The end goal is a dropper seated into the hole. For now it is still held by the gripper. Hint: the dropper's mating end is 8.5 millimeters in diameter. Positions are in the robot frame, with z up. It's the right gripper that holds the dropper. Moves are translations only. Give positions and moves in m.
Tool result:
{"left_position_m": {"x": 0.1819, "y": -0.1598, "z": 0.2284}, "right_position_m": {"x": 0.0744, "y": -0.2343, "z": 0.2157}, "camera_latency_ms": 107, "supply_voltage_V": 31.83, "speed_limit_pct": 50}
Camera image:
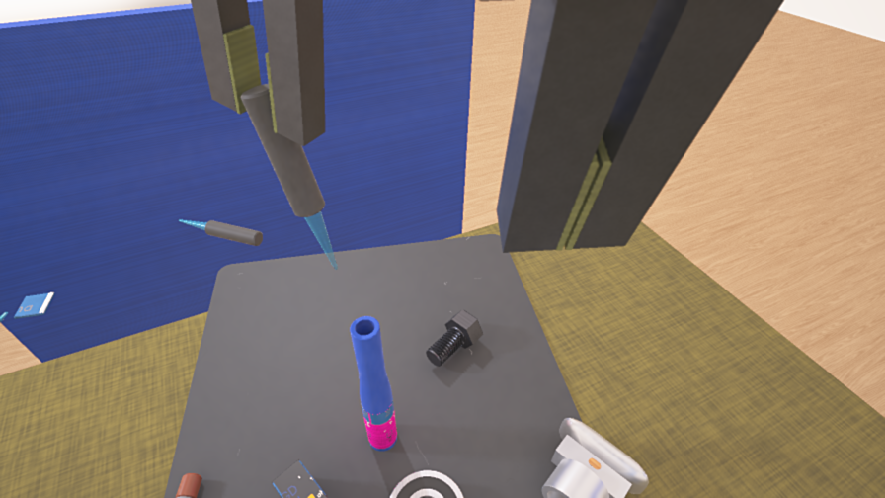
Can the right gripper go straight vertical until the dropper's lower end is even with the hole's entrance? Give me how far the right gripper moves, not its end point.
{"x": 0.0000, "y": 0.0000, "z": -0.0170}
